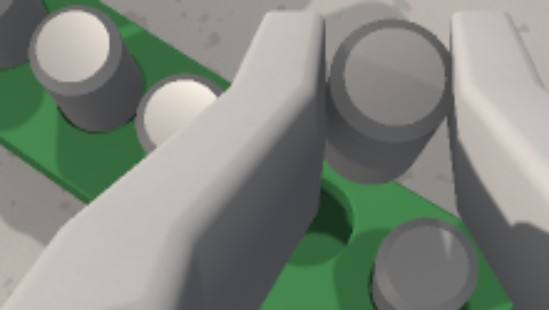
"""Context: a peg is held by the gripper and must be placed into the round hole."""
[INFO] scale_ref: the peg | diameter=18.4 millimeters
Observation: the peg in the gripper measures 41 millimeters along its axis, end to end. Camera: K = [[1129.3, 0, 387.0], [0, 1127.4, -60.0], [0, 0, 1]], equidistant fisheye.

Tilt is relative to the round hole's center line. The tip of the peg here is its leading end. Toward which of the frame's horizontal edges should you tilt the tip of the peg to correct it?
Toward the bottom edge
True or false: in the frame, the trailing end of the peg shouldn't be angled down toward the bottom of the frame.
True
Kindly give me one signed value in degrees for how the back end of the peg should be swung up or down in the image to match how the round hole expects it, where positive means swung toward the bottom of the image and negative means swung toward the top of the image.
-4°
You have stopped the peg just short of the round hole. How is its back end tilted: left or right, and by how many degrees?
Right, 4°
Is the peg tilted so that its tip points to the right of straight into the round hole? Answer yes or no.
no
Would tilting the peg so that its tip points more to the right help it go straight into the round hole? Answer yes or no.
yes
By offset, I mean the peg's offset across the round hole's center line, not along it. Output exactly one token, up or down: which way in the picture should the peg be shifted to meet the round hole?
down
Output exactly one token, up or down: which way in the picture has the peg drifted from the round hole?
up
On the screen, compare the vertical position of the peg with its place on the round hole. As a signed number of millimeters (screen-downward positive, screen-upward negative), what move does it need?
+9.3 mm
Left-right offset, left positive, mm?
-11.7 mm
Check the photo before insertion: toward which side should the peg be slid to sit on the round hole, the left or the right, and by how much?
The left, 11.7 mm
